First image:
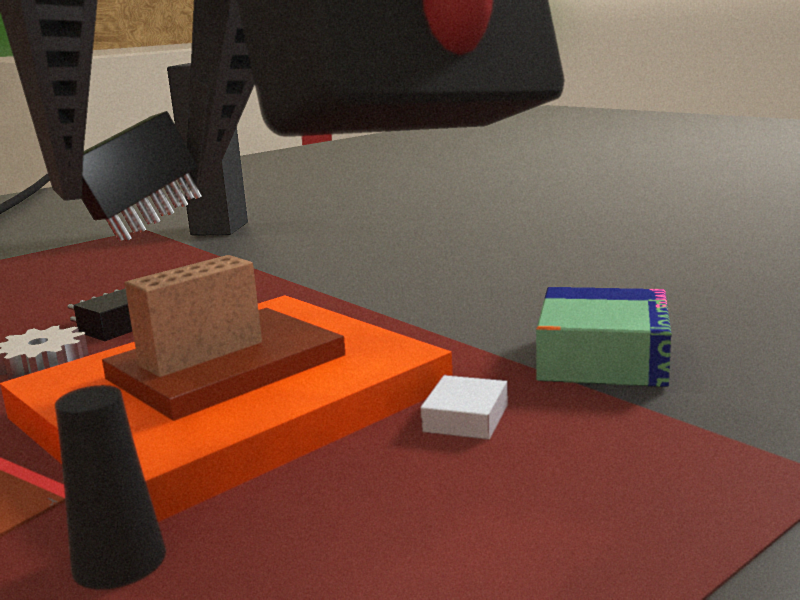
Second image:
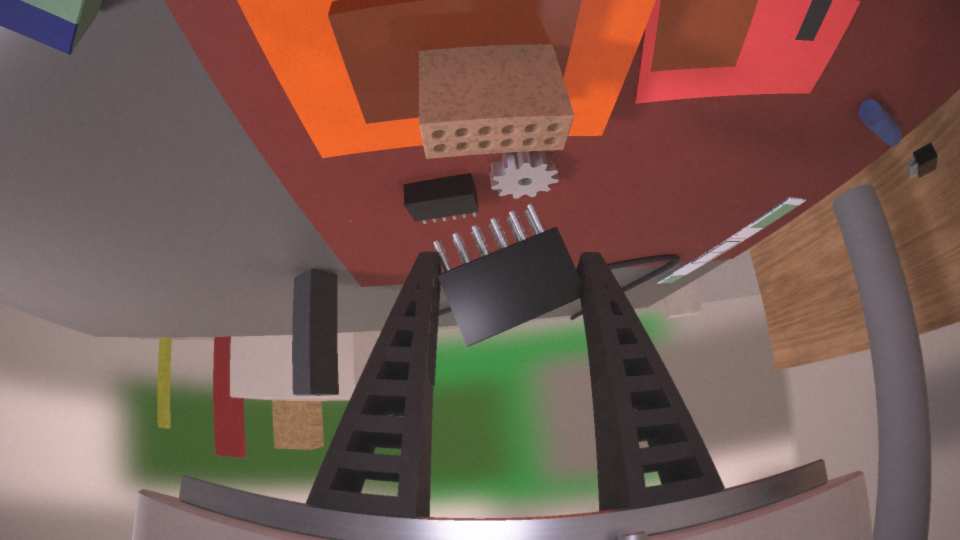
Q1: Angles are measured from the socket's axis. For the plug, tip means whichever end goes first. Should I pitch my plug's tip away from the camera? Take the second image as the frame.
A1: Yes.

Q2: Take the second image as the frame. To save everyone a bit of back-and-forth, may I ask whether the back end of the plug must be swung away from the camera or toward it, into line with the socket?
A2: Toward

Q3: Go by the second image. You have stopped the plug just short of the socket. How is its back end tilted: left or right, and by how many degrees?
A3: Right, 16.6°

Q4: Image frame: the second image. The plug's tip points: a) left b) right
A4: a

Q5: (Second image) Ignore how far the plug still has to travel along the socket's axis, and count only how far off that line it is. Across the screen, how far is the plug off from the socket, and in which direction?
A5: 5.7 mm to the left

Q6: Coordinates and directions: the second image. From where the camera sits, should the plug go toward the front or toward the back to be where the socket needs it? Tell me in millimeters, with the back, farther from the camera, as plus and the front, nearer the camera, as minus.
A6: -20.6 mm

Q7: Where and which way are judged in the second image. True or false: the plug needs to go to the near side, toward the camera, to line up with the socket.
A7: True
